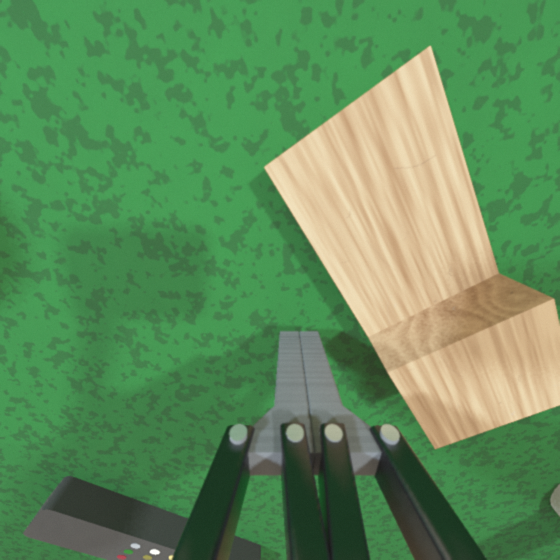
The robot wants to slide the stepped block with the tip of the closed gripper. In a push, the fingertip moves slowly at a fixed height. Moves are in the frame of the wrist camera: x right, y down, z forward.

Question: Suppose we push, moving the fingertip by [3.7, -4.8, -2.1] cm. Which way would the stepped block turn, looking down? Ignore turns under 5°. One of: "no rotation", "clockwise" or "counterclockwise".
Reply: clockwise
